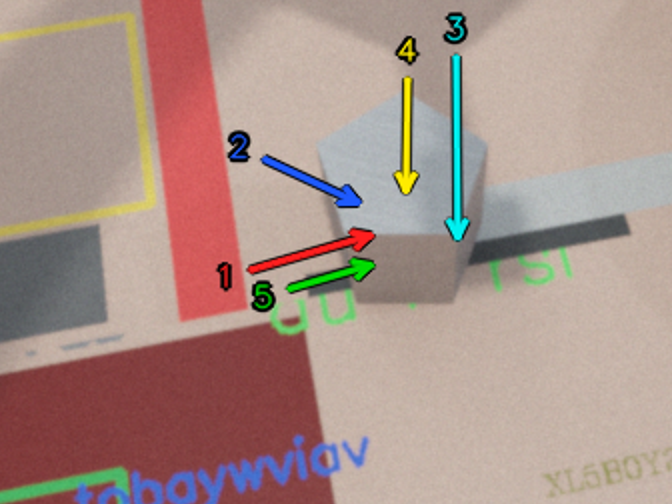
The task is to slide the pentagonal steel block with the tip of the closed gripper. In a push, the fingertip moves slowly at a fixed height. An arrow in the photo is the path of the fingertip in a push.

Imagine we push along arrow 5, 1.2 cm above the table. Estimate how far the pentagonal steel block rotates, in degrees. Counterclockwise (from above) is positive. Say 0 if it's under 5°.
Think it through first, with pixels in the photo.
The push goes from [290, 288] to [370, 265].
In the photo, it goes mostly right.
The center of mass is at [404, 208]. Projected to the push's height, it's at [405, 226].
The push's line passes below the center of mass.
Pushing right, below the center of mass, turns it counterclockwise.
Answer: 23
